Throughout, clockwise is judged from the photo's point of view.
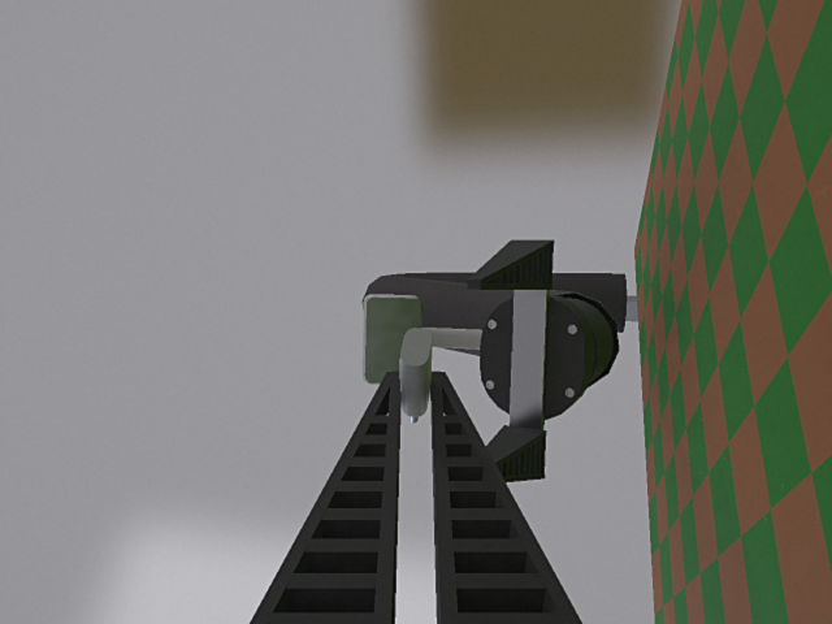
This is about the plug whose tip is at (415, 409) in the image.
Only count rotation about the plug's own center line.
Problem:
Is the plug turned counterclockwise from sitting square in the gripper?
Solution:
No

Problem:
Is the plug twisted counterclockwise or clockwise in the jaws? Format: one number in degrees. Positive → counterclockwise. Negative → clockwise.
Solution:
-11
